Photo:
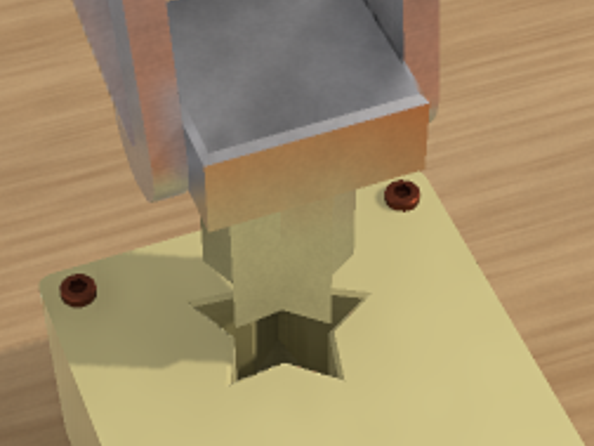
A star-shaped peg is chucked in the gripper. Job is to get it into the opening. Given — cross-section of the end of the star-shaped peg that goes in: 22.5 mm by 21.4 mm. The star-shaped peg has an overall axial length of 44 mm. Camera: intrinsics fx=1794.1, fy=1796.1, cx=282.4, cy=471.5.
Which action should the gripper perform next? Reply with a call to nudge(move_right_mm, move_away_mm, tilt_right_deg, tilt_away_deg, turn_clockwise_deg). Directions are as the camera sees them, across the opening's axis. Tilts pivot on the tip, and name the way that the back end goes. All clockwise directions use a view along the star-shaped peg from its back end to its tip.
nudge(0.0, 0.0, 0, 0, 0)
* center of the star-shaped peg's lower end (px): [279, 276]
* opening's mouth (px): [280, 320]
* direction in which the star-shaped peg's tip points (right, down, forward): [0.01, 0.57, 0.82]
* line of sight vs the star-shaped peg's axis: 41°
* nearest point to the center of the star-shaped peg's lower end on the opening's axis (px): [279, 276]
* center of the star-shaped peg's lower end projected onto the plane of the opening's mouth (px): [280, 320]
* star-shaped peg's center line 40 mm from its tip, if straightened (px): [275, 72]
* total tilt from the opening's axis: 0°
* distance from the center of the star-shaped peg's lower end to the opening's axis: 0.0 mm
